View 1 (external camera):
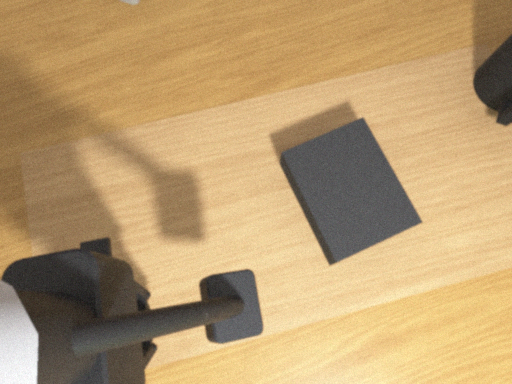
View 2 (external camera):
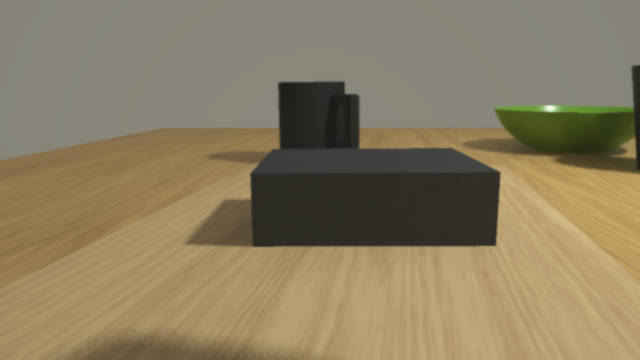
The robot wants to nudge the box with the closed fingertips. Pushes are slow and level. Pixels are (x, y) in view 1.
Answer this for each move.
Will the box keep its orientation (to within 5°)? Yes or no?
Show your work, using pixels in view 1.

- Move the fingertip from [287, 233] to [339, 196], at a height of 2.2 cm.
Center of mass: [346, 191]
Looking along the push, its line passes 0.1 cm right of the center of mass.
That leaves almost no lever to turn it.
Answer: Yes
